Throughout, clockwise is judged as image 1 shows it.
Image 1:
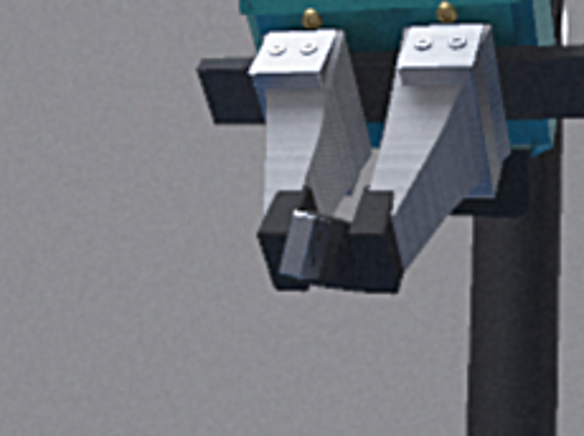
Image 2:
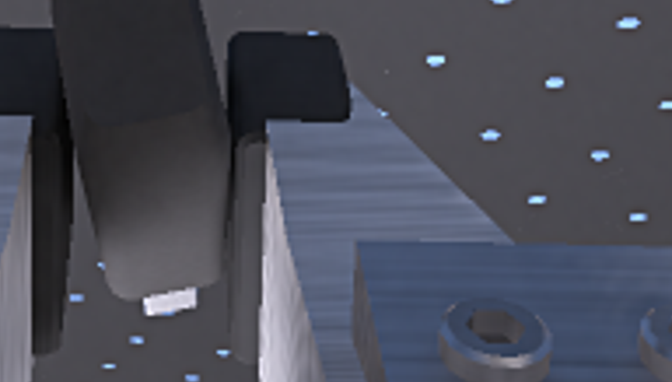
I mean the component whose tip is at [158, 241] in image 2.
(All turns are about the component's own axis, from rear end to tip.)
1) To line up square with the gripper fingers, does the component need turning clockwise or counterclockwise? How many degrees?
Counterclockwise, 12 degrees

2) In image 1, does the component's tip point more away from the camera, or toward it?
Toward
